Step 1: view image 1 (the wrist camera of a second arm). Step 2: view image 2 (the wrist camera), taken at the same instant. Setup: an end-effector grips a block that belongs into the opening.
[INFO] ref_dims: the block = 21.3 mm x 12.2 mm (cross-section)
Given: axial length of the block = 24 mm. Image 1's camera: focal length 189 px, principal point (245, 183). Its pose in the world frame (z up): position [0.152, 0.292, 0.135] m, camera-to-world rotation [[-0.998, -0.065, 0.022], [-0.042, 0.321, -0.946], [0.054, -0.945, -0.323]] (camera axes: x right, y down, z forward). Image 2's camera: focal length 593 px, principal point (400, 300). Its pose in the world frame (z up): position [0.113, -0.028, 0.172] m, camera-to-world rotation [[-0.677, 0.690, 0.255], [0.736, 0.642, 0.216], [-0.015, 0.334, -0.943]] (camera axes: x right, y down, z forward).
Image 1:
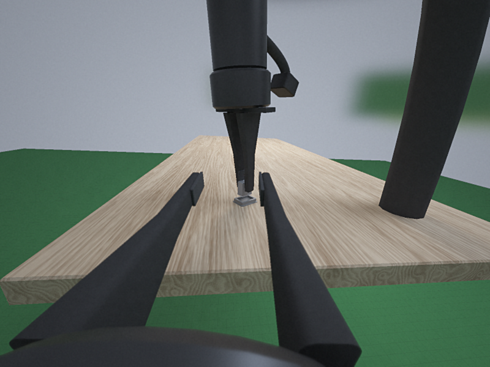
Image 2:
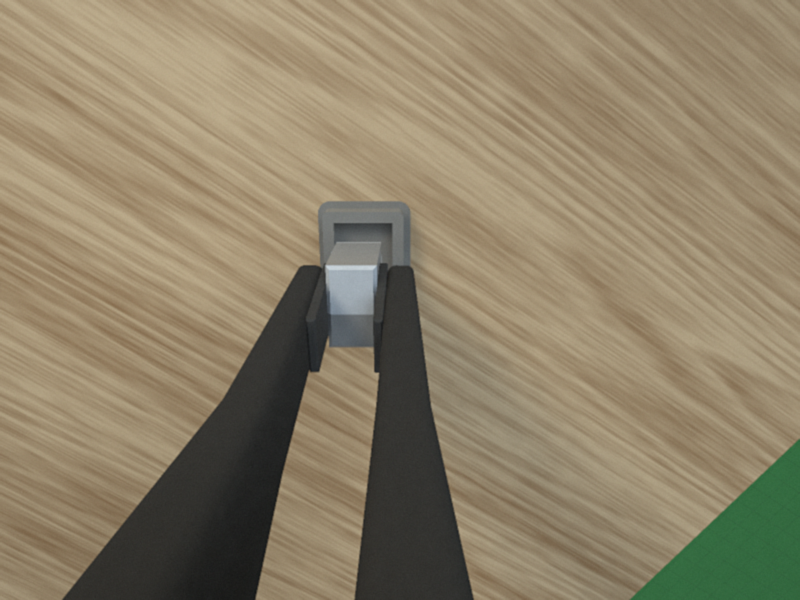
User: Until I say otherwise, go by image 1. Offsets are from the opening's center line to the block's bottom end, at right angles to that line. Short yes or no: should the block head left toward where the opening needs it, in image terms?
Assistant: No
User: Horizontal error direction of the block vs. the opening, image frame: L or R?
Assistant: L
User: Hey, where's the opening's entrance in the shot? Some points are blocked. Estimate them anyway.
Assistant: (245, 198)
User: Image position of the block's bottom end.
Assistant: (244, 194)
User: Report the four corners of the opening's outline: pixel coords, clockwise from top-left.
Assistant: (236, 198), (247, 195), (254, 198), (242, 201)
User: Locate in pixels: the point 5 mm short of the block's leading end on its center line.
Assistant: (244, 192)
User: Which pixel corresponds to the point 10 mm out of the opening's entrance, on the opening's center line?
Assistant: (245, 192)
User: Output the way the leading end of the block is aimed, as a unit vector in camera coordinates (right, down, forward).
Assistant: [-0.05, 0.94, 0.32]
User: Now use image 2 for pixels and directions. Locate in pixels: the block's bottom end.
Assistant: (359, 278)
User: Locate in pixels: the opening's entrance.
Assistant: (363, 266)
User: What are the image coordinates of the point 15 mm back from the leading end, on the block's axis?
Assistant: (355, 296)
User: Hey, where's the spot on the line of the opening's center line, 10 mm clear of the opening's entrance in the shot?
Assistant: (361, 276)
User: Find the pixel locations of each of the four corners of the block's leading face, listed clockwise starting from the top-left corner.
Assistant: (340, 244), (378, 244), (378, 311), (342, 311)
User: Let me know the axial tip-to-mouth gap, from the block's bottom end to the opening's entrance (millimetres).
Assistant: 6.6
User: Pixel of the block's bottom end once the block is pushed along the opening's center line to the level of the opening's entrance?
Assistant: (361, 271)
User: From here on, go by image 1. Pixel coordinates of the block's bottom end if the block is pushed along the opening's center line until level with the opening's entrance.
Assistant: (244, 198)
